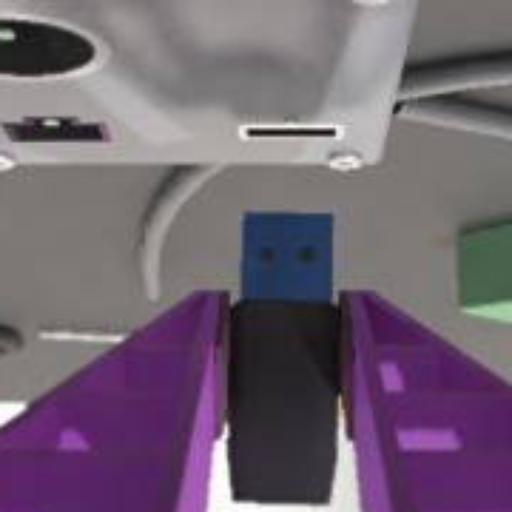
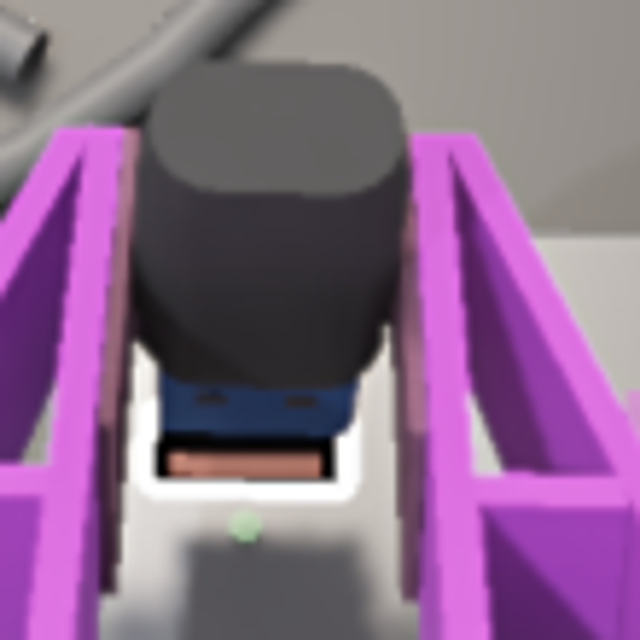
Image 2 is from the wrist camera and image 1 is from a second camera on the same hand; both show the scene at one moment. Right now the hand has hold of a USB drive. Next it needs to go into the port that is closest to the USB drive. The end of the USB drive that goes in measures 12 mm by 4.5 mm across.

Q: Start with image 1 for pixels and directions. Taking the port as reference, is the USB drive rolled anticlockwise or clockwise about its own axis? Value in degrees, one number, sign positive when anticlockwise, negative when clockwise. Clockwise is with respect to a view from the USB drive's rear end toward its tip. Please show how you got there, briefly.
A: Across its tip, its midline runs from (243, 214) to (333, 217)
Matched to the port, that would run from (243, 214) to (333, 217)
So it's rolled about 0°
Final answer: 0
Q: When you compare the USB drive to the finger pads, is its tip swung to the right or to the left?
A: right
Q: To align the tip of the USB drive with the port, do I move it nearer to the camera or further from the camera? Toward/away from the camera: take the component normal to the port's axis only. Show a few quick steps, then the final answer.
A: Image 1: tip at (288, 216), port at (291, 132)
Image 2: tip at (254, 399), port at (247, 448)
Let g be the gap along the axis, d the offset away from image 1's camera, and s the offset to the right in image 1
s ≈ -0.4 mm
In image 1 it looks 11.1 mm out along the axis: 0.95 g + 0.3 d = 11.1
In image 2 it looks 3.0 mm out along the axis: 0.34 g + 0.94 d + 0.01 s = 3.0
Solving: g = 12.1 mm, d = -1.2 mm
Final answer: further
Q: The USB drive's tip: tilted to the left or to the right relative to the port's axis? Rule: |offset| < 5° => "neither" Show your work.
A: Tip at (288, 216)
30 mm back along its center line: (282, 442)
If it were straight, that would be at (288, 442)
The difference has a component of 6.3 px to the left
At about 7.77 px/mm, that's 6.3 / 7.77 = 0.8 mm
Its rear end leans asin(0.8 / 30) = 2° that way, so its tip points to the right
Final answer: neither
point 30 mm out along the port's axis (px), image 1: (291, 351)
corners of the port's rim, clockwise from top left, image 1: (245, 127), (337, 127), (336, 137), (246, 137)
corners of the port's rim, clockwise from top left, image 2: (153, 411), (341, 415), (341, 486), (151, 482)
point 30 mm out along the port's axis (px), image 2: (248, 260)
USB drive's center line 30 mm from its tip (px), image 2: (271, 192)
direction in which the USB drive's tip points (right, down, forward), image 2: [-0.02, 0.56, 0.83]
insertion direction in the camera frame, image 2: [0.00, 0.56, 0.83]
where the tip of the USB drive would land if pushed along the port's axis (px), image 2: (253, 467)
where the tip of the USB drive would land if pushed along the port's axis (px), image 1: (288, 129)
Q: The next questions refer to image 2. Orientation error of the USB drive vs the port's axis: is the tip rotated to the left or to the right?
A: left
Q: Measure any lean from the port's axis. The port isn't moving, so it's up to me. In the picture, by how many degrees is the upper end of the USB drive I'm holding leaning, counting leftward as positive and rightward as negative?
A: -2°
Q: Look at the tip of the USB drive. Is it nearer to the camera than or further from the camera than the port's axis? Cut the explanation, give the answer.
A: nearer
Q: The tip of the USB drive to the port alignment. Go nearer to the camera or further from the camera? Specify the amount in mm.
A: further, 1.2 mm
